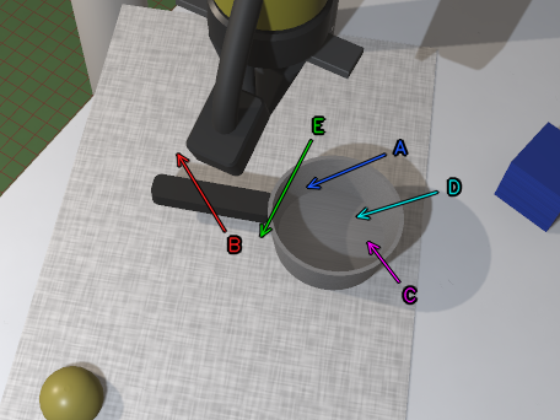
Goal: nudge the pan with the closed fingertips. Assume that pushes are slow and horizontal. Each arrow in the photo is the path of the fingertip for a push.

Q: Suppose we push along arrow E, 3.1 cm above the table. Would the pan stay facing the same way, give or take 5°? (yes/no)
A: no
